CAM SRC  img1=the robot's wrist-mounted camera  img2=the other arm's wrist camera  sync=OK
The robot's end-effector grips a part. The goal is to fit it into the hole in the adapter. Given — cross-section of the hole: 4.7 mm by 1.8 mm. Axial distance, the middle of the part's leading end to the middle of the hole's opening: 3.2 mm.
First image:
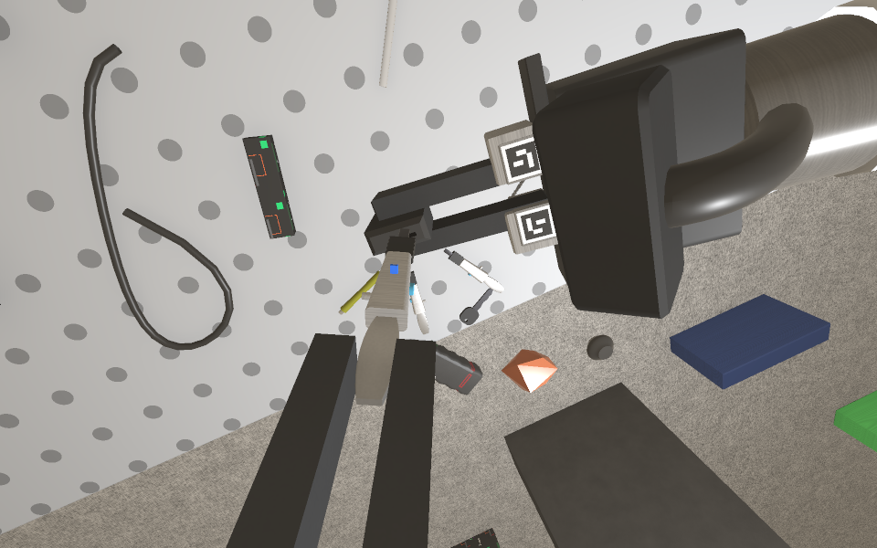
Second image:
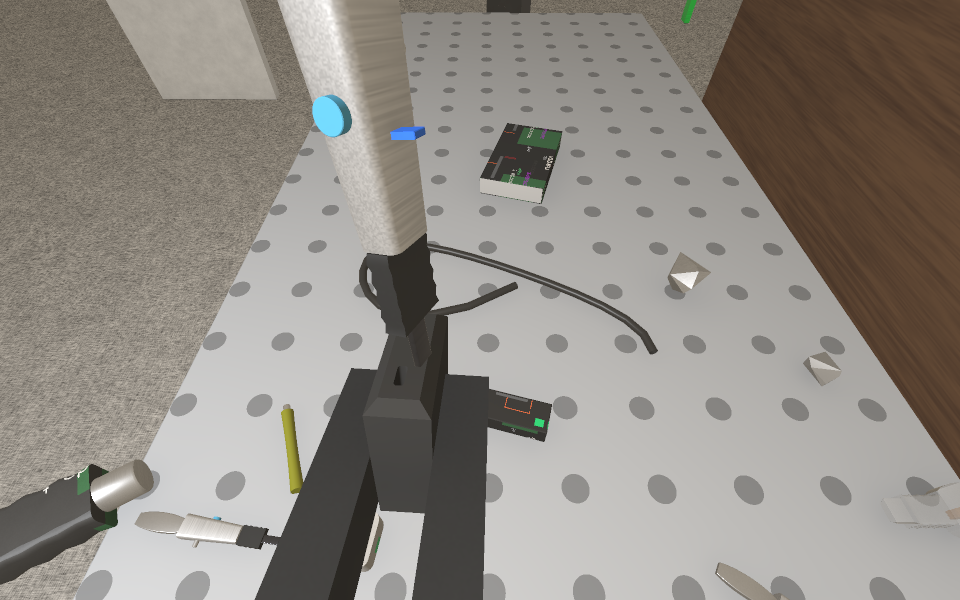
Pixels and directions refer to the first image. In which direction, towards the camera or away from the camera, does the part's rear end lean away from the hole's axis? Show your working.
Tip at (404, 230)
50 mm back along its center line: (389, 305)
If it were straight, that would be at (389, 283)
The difference has a component of 21.7 px away from the camera
At about 2.82 px/mm, that's 21.7 / 2.82 = 7.7 mm
Its rear end leans asin(7.7 / 50) = 9° that way, so its tip points towards the camera
Final answer: Away
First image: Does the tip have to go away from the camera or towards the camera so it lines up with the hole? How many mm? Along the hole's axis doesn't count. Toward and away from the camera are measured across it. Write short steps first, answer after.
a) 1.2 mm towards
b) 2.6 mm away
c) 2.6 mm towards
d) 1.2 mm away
The first image: tip at (404, 230), hole at (411, 235)
The second image: tip at (423, 359), hole at (400, 375)
Let g be the gap along the axis, d the offset away from the first image's camera, and s the offset to the right in the first image
s ≈ -3.1 mm
In the first image it looks -1.5 mm out along the axis: 0.35 g + 0.94 d + 0.03 s = -1.5
In the second image it looks 2.2 mm out along the axis: 0.69 g + 0.54 d - 0.49 s = 2.2
Solving: g = 3.0 mm, d = -2.6 mm
Final answer: b
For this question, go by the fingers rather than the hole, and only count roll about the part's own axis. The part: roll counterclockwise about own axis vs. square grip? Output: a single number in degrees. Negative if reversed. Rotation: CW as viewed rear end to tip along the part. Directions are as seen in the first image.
0
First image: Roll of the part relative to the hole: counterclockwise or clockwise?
Clockwise
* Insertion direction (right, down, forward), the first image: [0.02, -0.43, 0.90]
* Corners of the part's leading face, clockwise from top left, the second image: (426, 351), (432, 352), (420, 367), (414, 366)
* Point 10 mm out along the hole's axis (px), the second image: (396, 332)
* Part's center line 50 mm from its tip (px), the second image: (345, 16)
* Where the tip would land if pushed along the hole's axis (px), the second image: (423, 372)
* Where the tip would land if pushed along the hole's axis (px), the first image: (405, 227)
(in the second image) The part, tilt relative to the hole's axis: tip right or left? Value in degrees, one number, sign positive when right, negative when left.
8
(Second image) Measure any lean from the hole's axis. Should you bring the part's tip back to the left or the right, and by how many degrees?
The left, 8°
